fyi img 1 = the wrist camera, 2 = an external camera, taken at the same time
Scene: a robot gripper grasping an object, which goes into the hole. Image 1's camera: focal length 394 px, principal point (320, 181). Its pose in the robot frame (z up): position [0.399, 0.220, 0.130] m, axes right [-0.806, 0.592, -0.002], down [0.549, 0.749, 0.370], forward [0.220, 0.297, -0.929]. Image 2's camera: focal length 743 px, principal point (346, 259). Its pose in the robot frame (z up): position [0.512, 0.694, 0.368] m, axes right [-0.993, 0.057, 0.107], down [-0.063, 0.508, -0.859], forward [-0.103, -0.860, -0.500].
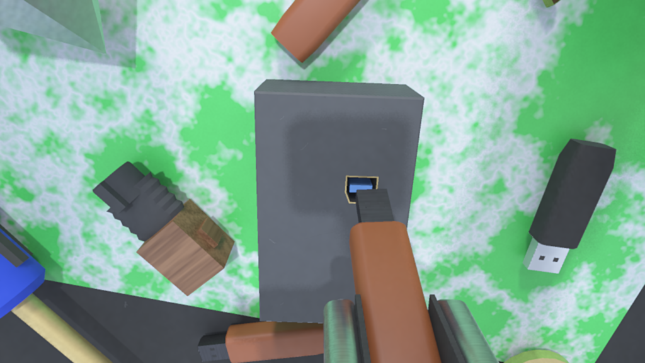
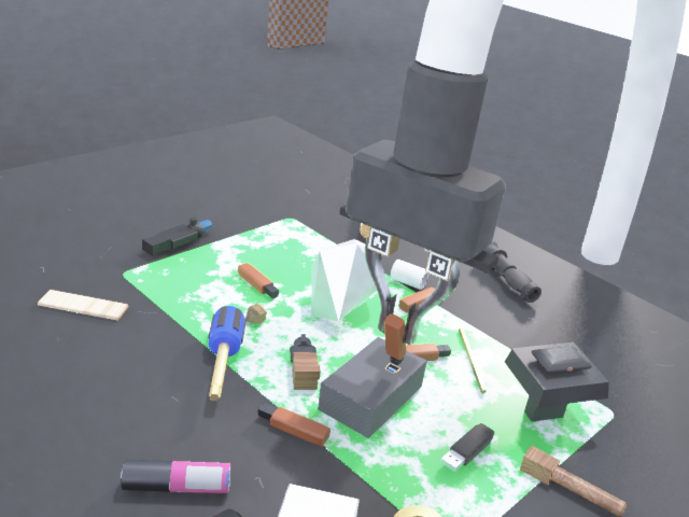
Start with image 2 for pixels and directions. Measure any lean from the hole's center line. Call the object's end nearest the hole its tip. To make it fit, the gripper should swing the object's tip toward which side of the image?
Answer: Left
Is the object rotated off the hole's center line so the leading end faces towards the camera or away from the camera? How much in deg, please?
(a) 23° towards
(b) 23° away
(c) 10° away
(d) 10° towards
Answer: b
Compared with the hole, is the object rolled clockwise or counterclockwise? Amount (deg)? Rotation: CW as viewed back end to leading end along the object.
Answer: 2° counterclockwise
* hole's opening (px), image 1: (361, 190)
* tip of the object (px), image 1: (370, 197)
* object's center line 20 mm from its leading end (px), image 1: (382, 261)
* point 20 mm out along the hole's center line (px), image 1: (368, 222)
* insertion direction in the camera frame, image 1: [0.00, -0.37, 0.93]
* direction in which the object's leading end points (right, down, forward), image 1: [-0.05, -0.71, 0.70]
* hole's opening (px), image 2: (392, 368)
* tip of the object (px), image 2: (396, 360)
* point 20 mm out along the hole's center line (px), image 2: (396, 346)
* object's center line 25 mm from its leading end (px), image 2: (395, 342)
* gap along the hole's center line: 7.7 mm
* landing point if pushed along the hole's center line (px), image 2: (394, 368)
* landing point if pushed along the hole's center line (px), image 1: (367, 186)
